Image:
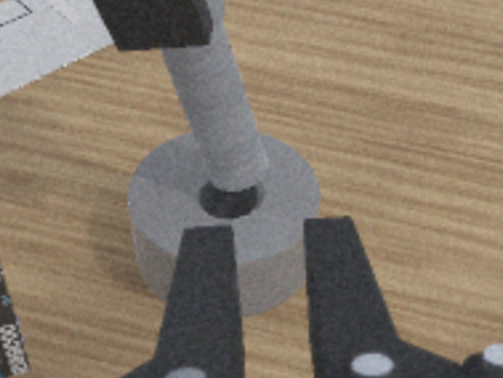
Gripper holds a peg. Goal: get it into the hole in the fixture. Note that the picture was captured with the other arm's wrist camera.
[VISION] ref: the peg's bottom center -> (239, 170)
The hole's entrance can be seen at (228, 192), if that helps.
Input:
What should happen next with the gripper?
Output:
Swing the peg's upper end 15° right and 4° closer to the camera, pivoting on its bottom. Shift the peg 3 mm left and 1 mm closer to the camera. Then slide it straight in.
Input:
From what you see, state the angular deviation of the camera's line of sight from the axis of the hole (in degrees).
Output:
45
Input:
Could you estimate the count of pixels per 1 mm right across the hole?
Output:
3.3
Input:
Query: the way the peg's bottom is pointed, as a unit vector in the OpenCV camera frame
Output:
[0.22, 0.64, 0.73]
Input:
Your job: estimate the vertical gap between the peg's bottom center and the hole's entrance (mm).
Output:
8
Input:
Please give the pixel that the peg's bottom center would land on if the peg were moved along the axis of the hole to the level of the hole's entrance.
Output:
(239, 189)
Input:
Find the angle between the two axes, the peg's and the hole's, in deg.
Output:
15
